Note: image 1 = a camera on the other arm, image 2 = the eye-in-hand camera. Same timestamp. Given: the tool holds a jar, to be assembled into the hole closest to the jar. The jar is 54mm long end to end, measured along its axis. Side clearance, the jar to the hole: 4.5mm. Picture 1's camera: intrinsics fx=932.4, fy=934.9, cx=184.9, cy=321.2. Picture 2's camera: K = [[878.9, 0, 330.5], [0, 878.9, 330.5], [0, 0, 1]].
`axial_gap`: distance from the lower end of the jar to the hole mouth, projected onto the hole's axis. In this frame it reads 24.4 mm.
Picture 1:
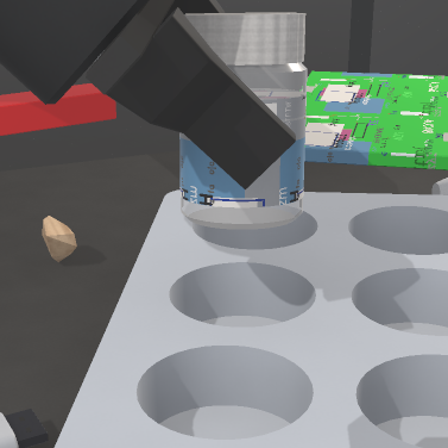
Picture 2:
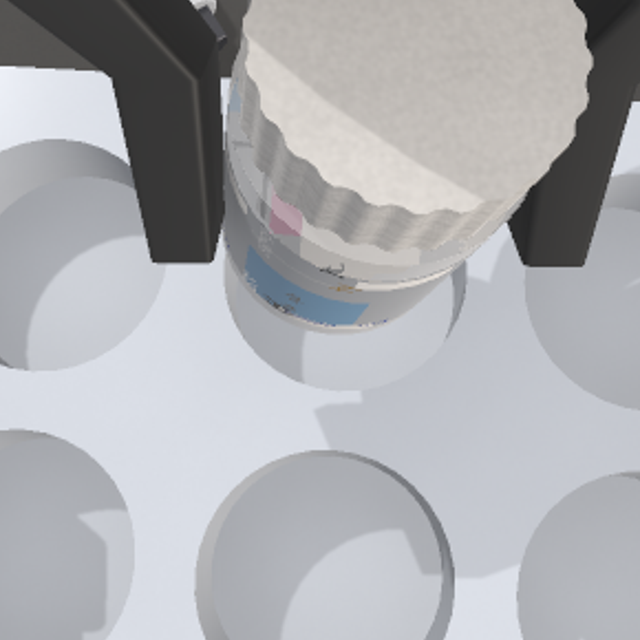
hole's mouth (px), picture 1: [242, 292]
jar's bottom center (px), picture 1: [241, 217]
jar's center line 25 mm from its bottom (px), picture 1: [242, 126]
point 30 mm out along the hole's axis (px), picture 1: [242, 196]
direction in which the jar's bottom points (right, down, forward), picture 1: [0.01, 0.95, 0.33]
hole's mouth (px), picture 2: [345, 270]
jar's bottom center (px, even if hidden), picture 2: [334, 225]
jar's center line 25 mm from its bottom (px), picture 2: [364, 163]
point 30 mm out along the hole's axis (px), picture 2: [345, 215]
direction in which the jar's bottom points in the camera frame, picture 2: [-0.14, 0.19, 0.97]
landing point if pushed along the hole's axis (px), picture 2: [335, 268]
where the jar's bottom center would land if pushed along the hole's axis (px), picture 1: [241, 295]

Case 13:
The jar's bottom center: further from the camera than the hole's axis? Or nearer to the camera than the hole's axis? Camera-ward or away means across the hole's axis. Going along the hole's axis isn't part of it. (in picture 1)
nearer

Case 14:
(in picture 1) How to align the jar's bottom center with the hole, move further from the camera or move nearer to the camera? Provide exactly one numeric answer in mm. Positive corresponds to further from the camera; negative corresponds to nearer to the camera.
2

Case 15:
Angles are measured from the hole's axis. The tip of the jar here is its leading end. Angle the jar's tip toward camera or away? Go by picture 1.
away

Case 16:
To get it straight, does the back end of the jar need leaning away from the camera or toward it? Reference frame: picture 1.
Toward the camera

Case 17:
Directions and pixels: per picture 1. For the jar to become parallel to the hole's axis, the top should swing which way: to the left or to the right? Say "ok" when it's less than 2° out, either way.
ok

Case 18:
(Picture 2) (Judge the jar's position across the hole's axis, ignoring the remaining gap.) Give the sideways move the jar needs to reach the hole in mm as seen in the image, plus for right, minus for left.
+2 mm

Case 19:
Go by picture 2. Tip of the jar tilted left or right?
Left
